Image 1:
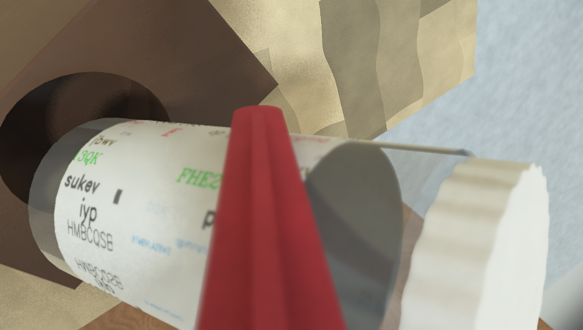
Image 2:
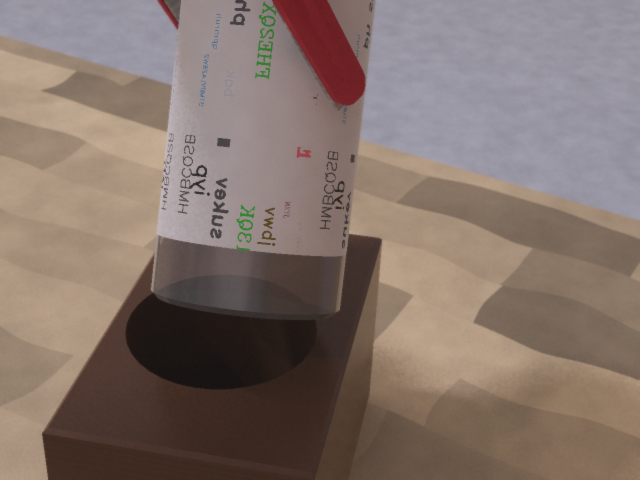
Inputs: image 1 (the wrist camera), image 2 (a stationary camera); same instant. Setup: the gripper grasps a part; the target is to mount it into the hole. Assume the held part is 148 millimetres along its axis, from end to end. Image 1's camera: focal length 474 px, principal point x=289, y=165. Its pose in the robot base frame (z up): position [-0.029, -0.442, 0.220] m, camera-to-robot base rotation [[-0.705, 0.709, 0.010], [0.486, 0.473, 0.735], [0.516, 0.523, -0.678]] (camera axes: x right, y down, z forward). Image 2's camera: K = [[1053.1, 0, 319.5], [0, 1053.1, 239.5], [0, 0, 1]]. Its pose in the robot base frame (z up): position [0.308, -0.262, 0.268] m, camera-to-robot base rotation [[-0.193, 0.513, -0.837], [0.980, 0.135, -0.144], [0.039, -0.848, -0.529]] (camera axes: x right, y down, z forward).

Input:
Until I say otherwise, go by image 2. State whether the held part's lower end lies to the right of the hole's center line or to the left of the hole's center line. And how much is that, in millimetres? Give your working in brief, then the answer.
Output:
Leading end at x=245, y=304, hole at x=221, y=327
Gap along the axis ≈ 16.8 mm
Pushed straight in, it lands at x=245, y=344
Its miss has a component of 23.3 px to the right
Scale that way ≈ 2.92 px/mm
Offset = 23.3 / 2.92 = 8.0 mm
So: 8.0 mm right

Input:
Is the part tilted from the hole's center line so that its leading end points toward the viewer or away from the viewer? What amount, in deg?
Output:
28 degrees toward

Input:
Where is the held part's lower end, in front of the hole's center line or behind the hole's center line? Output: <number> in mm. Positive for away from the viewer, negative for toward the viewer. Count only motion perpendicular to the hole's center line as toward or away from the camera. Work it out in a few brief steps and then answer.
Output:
Image 2: leading end at x=245, y=304, hole at x=221, y=327
Image 1: leading end at x=109, y=197, hole at x=92, y=149
Let g be the gap along the axis, d the offset away from image 2's camera, and s the offset to the right in image 2
s ≈ 8.0 mm
In image 2 it looks 7.5 mm out along the axis: 0.8 g + 0.6 d - 0.01 s = 7.5
In image 1 it looks 19.7 mm out along the axis: 0.54 g - 0.58 d + 0.61 s = 19.7
Solving: g = 16.9 mm, d = -9.9 mm
So: -9.9

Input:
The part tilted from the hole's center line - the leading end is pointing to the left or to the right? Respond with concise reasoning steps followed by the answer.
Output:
Leading end at x=245, y=304
50 mm back along its center line: x=262, y=154
If it were straight, that would be at x=245, y=171
The difference has a component of 17.9 px to the right
At about 3.15 px/mm, that's 17.9 / 3.15 = 5.7 mm
Its rear end leans asin(5.7 / 50) = 7° that way, so its leading end points to the left
So: left

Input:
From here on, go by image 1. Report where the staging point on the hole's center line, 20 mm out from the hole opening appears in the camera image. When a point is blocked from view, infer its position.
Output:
x=104, y=176

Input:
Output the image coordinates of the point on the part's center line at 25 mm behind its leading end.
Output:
x=148, y=208

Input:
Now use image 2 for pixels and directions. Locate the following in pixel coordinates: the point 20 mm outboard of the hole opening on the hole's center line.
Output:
x=221, y=279

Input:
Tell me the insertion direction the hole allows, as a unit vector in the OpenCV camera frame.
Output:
[-0.04, 0.85, 0.53]

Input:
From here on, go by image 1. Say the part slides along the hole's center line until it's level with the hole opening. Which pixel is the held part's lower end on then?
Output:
x=99, y=174

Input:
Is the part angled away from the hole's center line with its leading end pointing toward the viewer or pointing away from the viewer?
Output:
away

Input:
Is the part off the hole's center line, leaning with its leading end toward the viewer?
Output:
no
